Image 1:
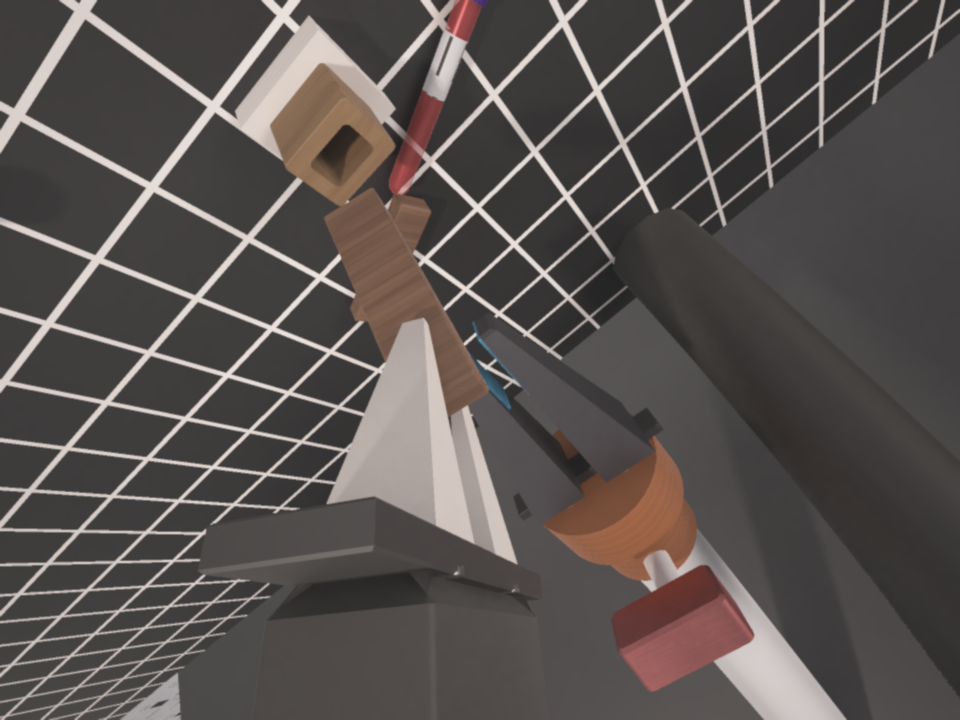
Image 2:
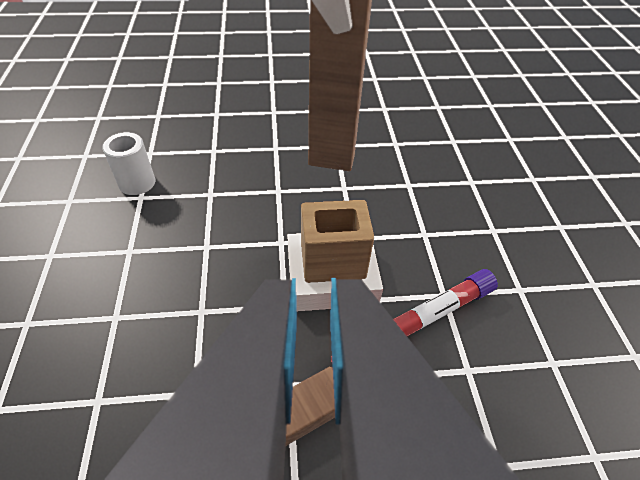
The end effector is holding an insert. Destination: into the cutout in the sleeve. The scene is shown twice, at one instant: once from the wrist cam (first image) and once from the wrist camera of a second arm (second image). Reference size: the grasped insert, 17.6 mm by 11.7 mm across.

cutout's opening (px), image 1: (342, 156)
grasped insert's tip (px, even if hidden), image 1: (357, 214)
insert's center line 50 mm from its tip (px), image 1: (410, 322)
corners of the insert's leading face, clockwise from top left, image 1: (326, 216), (370, 188), (386, 212), (344, 238)
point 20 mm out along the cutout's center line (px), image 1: (358, 186)
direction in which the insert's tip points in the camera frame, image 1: [-0.41, -0.72, 0.56]
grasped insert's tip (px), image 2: (331, 160)
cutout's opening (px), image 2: (336, 220)
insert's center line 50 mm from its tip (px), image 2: (339, 41)
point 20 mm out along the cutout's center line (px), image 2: (339, 189)
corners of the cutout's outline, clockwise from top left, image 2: (313, 210), (355, 208), (360, 230), (316, 233)
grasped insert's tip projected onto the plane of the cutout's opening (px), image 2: (327, 217)
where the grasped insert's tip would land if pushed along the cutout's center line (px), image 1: (330, 160)

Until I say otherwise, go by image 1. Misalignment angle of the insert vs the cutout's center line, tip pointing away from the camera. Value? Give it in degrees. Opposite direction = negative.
0

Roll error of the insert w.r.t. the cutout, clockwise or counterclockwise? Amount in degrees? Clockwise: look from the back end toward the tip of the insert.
clockwise, 17°

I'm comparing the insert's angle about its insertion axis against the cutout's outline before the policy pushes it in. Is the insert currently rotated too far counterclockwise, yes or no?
No.

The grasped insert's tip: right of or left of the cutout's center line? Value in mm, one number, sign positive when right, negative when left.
-4.5

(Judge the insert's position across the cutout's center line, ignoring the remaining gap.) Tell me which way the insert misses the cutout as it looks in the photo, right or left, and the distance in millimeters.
Left, 4.5 millimeters
